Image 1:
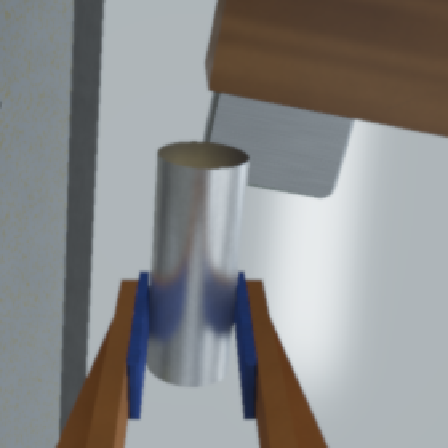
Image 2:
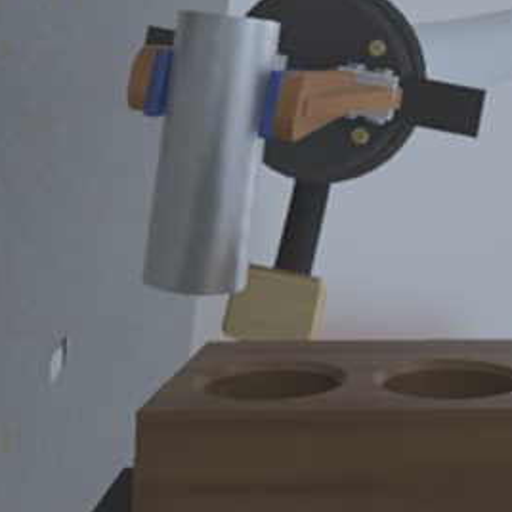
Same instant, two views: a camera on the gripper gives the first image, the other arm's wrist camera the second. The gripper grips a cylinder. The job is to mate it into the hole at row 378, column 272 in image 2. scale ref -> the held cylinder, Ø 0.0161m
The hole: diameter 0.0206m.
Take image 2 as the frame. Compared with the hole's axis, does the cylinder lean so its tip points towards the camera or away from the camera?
away

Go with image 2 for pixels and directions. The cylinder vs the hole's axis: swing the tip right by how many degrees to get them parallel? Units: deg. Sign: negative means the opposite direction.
6.0

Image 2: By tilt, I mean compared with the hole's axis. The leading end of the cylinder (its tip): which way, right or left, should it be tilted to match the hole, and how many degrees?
Right, 6.0°

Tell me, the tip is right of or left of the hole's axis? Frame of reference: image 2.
left

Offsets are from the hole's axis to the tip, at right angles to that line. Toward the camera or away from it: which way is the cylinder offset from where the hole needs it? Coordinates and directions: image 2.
Away

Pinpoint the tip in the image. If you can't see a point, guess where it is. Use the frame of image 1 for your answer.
[203, 154]

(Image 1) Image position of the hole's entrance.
[291, 89]

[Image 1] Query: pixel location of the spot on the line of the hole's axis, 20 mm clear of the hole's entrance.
[267, 197]

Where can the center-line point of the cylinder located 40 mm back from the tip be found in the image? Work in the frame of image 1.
[188, 354]

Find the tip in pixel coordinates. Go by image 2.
[194, 280]

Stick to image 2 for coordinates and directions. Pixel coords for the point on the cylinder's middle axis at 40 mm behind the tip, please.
[228, 29]

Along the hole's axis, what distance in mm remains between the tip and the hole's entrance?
13.5 mm

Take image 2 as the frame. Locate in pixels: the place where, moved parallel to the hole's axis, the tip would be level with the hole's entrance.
[191, 370]

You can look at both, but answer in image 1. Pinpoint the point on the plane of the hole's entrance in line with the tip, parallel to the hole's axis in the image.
[218, 78]
